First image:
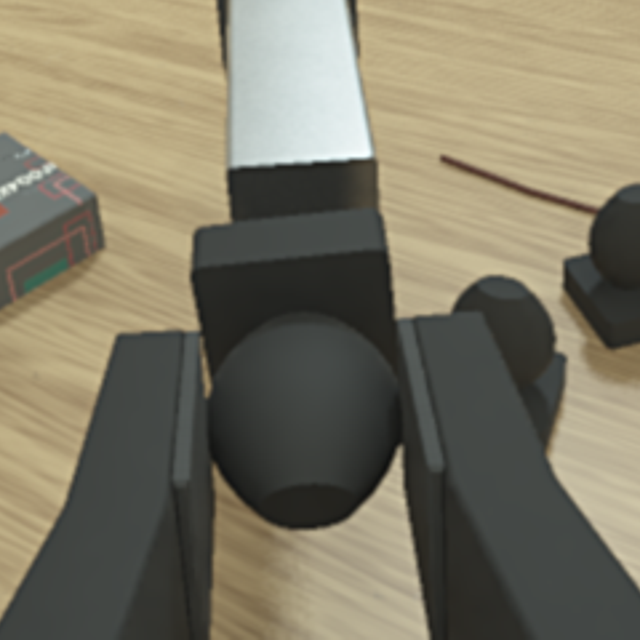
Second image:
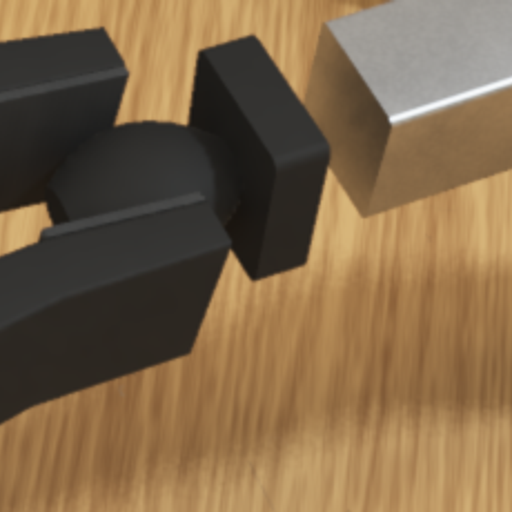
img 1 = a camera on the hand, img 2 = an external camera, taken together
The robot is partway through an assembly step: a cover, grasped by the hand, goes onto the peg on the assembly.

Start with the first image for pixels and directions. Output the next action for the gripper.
Twist the cover 3° clockwise, as seen from its tail end. Shift the cover 1.9 mm right and 4.4 mm to the near side. Then push it straight on.
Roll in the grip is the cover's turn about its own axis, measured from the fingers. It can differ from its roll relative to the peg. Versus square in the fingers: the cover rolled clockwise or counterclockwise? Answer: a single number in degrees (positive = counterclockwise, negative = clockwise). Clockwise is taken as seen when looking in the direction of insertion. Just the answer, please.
3
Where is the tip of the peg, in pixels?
(305, 223)
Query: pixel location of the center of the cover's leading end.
(296, 290)
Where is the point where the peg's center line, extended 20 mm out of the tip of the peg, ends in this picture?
(314, 326)
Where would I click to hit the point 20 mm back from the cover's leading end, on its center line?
(303, 405)
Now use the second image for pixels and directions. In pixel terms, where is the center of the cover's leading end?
(280, 151)
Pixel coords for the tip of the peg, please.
(343, 121)
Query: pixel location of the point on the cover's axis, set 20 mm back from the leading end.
(151, 190)
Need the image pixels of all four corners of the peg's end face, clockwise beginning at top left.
(323, 18), (393, 123), (364, 222), (299, 120)
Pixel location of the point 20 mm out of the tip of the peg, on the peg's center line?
(215, 163)
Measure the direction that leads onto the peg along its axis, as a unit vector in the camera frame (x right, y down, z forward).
[0.93, -0.33, 0.17]
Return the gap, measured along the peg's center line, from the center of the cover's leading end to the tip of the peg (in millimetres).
8.3
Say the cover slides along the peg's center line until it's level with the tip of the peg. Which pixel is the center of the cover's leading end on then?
(332, 134)
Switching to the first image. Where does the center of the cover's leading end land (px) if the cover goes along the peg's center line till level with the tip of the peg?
(294, 249)
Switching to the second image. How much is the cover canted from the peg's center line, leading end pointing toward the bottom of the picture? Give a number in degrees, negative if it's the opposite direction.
1
